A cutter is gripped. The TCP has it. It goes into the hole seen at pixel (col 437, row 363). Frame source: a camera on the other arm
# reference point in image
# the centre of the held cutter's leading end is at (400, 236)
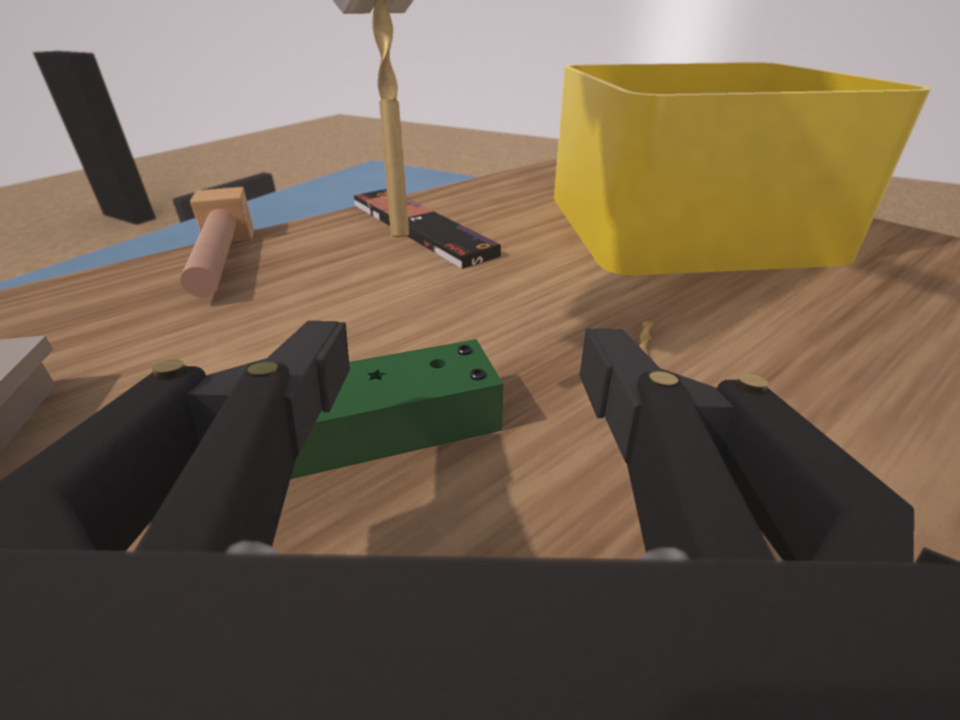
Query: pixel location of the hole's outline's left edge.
(429, 364)

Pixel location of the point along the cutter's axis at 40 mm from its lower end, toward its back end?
(383, 36)

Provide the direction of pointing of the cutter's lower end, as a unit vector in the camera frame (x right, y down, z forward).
[0.03, 0.93, 0.36]

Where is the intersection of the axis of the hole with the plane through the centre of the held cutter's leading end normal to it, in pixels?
(429, 229)

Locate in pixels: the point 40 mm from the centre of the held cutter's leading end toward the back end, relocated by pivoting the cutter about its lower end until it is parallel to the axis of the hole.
(380, 32)

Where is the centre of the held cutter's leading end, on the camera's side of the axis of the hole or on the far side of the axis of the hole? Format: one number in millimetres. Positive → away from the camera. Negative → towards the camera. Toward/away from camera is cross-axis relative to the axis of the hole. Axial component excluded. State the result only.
-3.6

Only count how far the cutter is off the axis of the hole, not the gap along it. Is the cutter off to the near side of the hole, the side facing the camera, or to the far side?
near

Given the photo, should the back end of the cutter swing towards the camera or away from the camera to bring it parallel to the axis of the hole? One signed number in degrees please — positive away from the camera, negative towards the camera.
-14

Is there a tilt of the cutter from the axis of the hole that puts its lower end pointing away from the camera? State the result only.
No

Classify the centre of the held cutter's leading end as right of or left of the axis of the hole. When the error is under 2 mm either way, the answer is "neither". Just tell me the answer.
Left

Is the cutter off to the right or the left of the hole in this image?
The left
